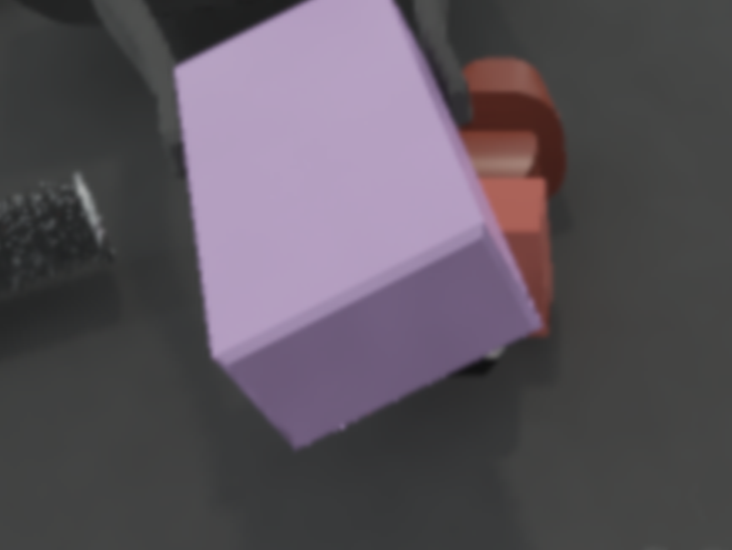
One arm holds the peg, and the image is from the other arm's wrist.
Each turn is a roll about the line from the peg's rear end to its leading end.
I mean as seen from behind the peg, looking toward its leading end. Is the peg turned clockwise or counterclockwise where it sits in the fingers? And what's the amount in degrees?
17.9 degrees clockwise

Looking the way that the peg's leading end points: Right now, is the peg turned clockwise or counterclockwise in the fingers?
clockwise
